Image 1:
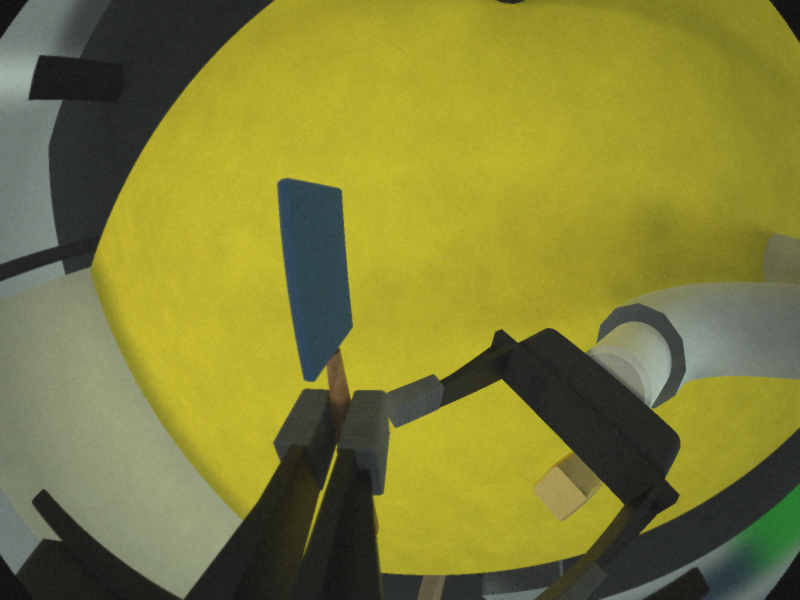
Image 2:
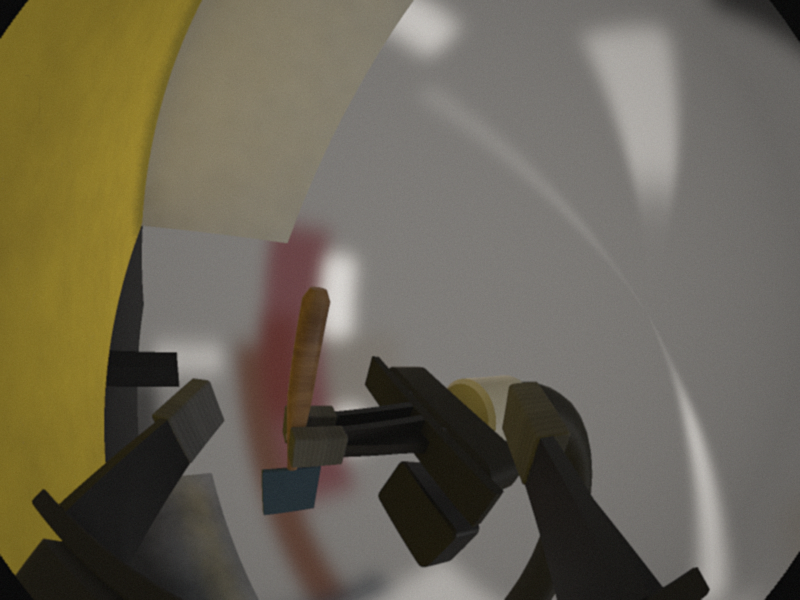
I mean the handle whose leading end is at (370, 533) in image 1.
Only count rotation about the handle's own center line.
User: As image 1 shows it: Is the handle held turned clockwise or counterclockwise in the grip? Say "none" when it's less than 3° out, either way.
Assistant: Clockwise
